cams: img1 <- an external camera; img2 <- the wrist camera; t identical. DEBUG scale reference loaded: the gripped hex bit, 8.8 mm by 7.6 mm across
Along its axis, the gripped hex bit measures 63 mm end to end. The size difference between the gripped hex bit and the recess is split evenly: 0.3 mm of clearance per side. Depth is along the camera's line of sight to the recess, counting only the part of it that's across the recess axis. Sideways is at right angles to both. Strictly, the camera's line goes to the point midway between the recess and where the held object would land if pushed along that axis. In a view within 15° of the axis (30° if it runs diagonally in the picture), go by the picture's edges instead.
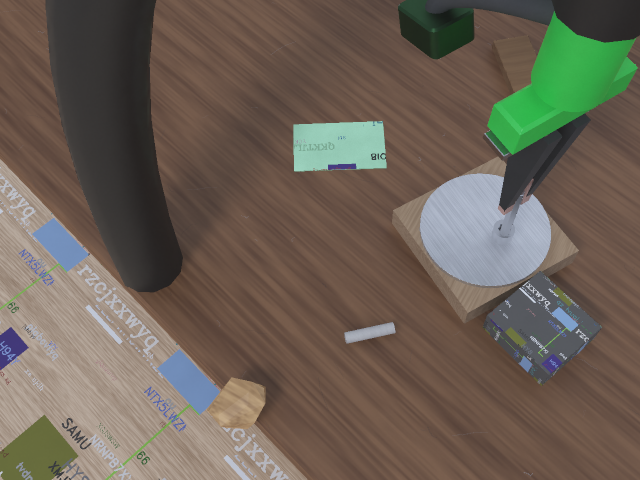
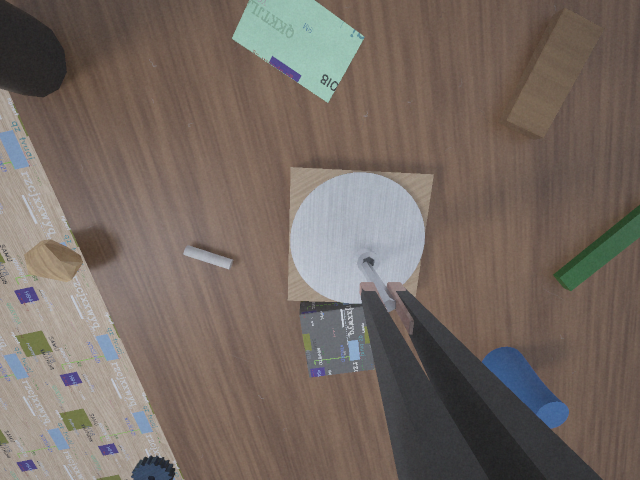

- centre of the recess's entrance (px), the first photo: (504, 228)
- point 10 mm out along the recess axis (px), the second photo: (371, 267)
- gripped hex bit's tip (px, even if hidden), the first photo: (504, 232)
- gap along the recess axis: 0 mm
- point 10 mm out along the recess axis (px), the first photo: (506, 222)
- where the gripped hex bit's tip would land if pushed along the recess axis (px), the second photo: (365, 266)
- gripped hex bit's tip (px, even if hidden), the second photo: (365, 266)
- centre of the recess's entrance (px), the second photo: (368, 262)

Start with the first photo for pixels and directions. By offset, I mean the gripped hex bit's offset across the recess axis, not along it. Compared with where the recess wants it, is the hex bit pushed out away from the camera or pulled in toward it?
Pulled in

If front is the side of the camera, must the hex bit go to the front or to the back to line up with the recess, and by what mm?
To the back, 4 mm.
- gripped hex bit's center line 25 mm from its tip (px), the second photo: (373, 278)
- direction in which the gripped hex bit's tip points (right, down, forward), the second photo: [-0.03, -0.23, 0.97]
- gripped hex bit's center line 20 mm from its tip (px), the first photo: (509, 220)
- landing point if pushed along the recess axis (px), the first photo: (504, 232)
